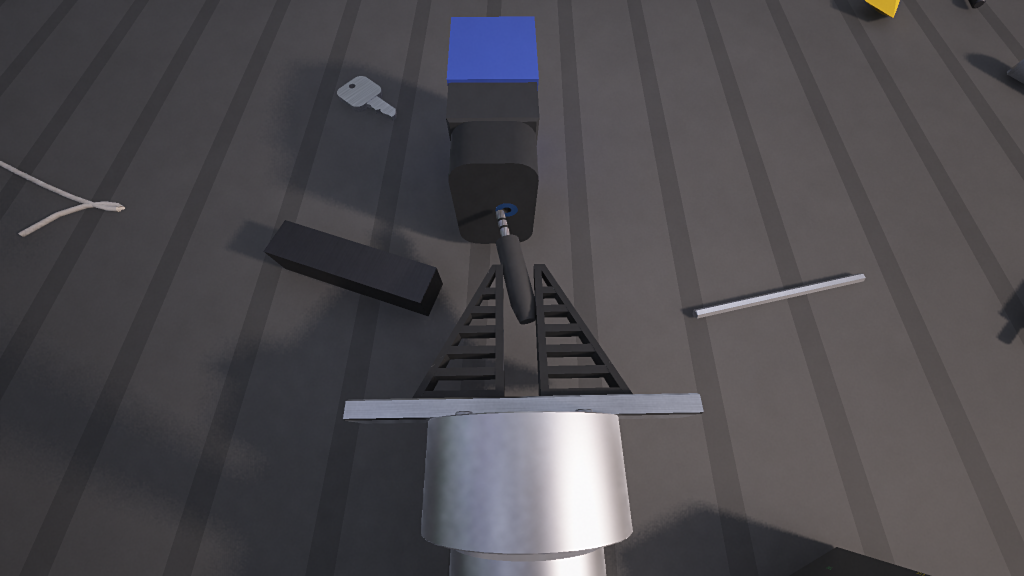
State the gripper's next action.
Tilt the held plug's back end 12 degrees left, pivoting on its leading end. Move the held plug 2.9 mm right and 1.7 mm to the far side. Then guide it straight in.
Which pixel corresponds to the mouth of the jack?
[506, 210]
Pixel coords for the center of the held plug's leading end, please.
[499, 211]
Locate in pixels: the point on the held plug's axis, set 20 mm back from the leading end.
[510, 254]
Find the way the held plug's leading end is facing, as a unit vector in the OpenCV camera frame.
[-0.22, -0.90, 0.38]
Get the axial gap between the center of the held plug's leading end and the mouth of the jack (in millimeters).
1.8
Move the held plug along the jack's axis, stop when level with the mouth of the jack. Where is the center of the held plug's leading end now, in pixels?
[499, 207]
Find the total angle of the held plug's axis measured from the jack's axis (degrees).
12
